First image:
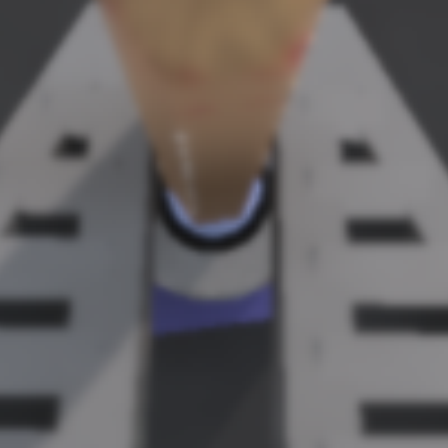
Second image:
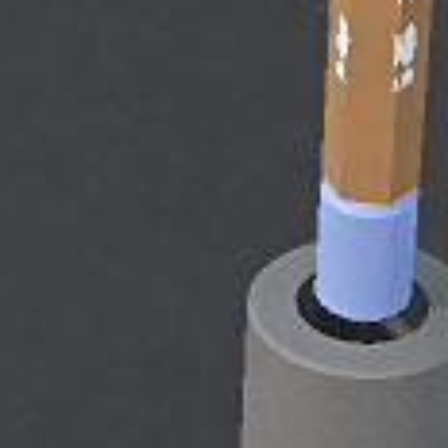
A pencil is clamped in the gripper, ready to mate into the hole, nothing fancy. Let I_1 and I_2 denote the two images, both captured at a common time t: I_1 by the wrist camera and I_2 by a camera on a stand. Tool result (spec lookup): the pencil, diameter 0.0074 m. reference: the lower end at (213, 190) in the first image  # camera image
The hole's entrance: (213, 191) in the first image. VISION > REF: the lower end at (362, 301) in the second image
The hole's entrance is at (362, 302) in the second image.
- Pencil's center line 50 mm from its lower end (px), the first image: (214, 135)
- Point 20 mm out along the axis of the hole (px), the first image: (213, 174)
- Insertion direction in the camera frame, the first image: [-0.01, 0.30, 0.96]
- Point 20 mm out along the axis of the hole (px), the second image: (376, 85)
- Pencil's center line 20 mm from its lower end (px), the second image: (376, 84)
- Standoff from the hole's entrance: 0.0 cm
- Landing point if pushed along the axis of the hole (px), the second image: (362, 302)
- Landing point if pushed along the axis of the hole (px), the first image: (213, 191)
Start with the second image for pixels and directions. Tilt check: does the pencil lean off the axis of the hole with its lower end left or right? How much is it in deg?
0 degrees
